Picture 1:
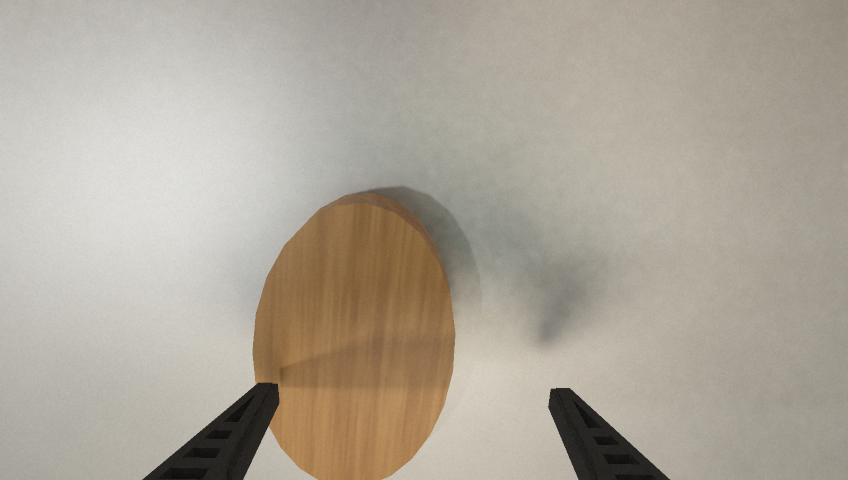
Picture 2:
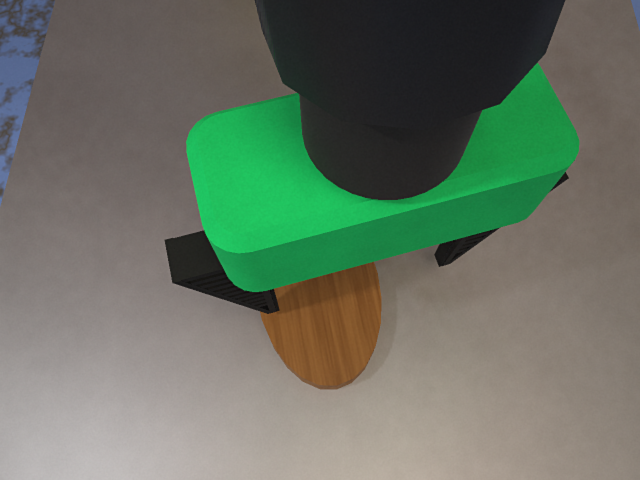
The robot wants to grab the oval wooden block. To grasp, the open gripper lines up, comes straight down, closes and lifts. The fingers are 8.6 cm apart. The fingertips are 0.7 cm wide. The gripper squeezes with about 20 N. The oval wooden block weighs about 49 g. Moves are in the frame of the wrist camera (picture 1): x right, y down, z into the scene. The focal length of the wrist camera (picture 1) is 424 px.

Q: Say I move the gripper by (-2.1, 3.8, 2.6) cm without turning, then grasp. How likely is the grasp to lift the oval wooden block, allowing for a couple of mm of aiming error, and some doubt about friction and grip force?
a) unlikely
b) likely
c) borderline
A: a

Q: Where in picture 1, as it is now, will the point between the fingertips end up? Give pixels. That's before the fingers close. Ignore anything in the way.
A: (359, 469)

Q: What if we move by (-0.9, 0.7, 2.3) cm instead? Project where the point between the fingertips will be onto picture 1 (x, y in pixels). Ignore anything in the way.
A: (391, 391)

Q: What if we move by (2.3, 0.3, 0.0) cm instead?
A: (487, 405)
